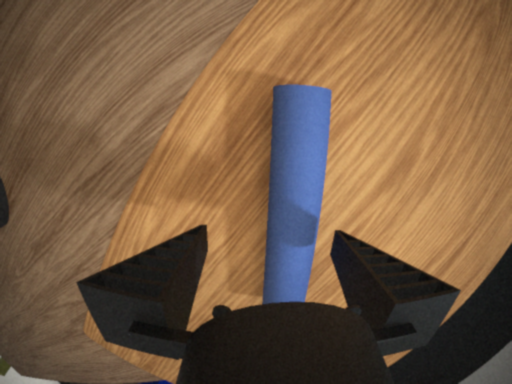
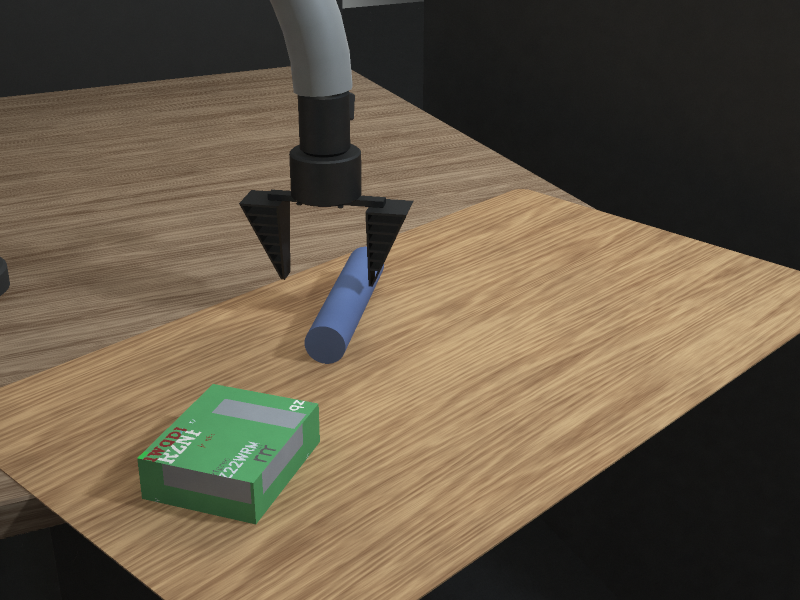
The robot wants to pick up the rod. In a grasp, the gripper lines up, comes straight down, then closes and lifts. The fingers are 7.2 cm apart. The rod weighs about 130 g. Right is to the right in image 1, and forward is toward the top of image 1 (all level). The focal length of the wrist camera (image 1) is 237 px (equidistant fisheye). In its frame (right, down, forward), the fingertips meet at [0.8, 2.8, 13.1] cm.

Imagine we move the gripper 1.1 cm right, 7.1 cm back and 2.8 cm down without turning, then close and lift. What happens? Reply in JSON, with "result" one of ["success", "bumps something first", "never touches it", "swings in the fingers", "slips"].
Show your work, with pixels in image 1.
Open fingertips: [235, 295] and [322, 296]
Their height above the table: 0.9 cm
Way in: clear.
The fingers overlap it by 2.4 cm from their tips.
Width at the pads: 3.2 cm
Once gripped, the pads press on it head-on.
Weight: about 130 g
Center of mass: [293, 222], 7.3 cm horizontally from the middle of where it's gripped
The pads can hold that.
Answer: {"result": "success"}
